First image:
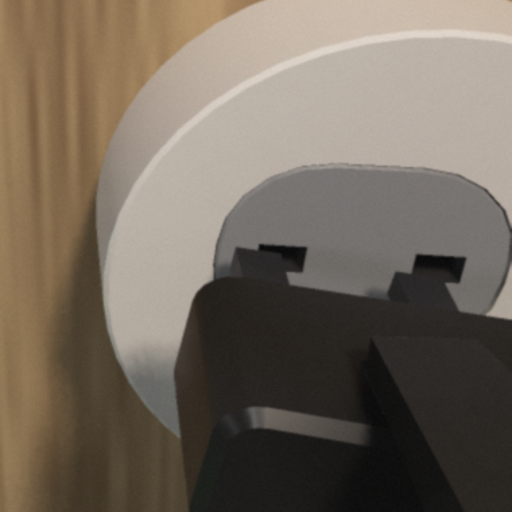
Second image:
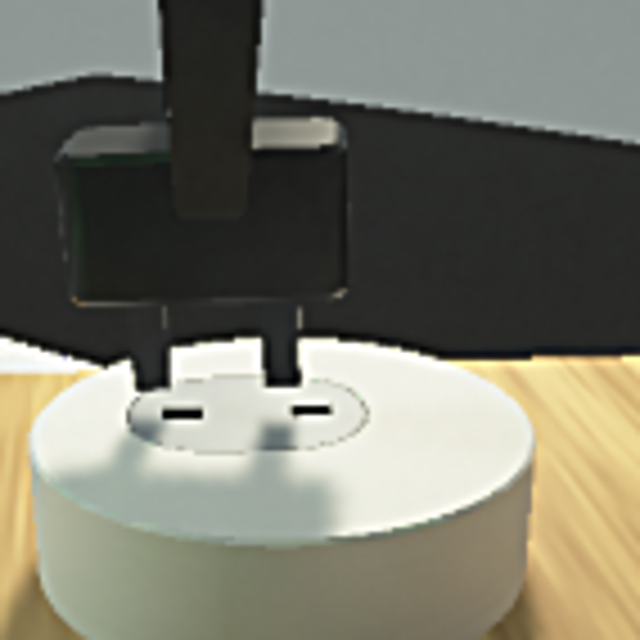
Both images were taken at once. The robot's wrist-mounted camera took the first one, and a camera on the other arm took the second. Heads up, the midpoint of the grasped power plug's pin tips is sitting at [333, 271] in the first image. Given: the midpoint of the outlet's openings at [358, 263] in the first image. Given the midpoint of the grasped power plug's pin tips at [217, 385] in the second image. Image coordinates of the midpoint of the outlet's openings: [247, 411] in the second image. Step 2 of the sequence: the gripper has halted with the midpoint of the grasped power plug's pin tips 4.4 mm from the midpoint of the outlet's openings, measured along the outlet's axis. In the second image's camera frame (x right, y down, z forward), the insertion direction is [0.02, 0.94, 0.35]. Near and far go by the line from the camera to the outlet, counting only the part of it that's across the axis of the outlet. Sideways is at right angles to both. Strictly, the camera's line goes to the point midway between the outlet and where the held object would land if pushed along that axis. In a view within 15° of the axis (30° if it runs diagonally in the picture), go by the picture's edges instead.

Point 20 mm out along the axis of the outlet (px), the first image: [403, 350]
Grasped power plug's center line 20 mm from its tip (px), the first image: [367, 367]
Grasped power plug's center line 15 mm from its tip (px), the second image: [212, 303]
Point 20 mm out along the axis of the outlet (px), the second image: [245, 299]
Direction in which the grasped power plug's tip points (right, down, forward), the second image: [0.06, 0.92, 0.39]
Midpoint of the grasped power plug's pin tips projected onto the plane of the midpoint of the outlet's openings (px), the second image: [218, 409]
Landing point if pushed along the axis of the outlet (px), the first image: [325, 254]

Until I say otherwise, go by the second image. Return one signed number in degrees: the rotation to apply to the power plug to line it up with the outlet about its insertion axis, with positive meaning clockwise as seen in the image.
-5

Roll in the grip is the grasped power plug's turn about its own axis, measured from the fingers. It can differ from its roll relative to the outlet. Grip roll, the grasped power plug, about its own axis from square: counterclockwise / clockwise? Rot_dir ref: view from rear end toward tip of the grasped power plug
Clockwise

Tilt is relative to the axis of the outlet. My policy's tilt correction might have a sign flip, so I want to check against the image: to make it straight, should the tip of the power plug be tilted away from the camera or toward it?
The tip should be tilted toward the camera.

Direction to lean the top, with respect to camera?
Away from the camera.

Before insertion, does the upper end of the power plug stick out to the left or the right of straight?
left

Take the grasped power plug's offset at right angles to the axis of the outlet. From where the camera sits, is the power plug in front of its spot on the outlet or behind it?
behind

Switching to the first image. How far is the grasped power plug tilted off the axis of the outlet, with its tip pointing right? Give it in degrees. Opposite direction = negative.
3

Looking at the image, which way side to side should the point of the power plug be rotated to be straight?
Left
